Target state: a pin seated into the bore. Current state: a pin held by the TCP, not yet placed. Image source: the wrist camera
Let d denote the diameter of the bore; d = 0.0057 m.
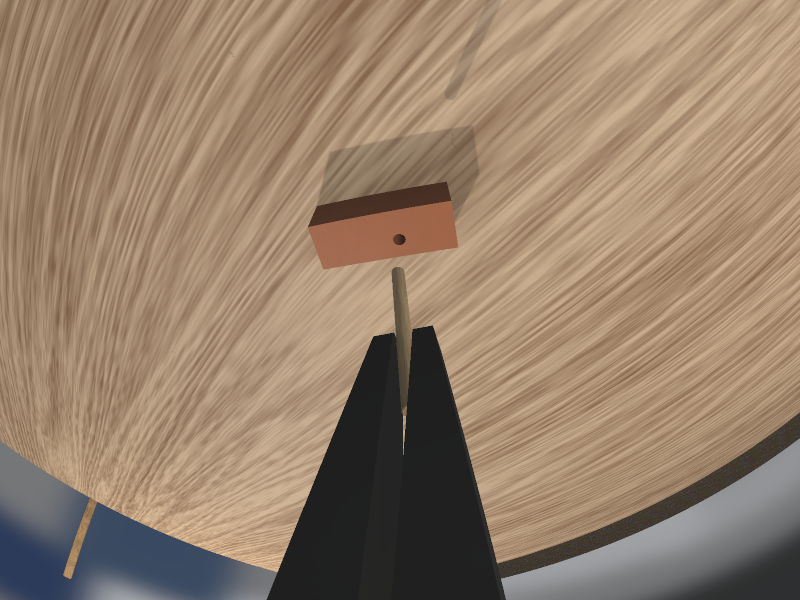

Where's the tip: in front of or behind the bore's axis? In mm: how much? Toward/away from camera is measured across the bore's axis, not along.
0.1 mm behind
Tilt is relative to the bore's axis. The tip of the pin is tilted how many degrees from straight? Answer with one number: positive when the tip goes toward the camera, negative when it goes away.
-3°
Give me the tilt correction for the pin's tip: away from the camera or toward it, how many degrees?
Toward the camera, 3°
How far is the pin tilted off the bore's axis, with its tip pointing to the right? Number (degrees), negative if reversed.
-4
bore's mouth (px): (399, 239)
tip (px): (397, 271)
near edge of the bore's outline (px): (399, 234)
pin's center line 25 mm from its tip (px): (401, 311)
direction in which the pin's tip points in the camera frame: [-0.05, -0.58, 0.81]
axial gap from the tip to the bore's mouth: 24.6 mm
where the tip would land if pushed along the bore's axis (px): (398, 239)
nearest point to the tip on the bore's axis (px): (398, 271)
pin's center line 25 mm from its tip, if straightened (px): (396, 314)
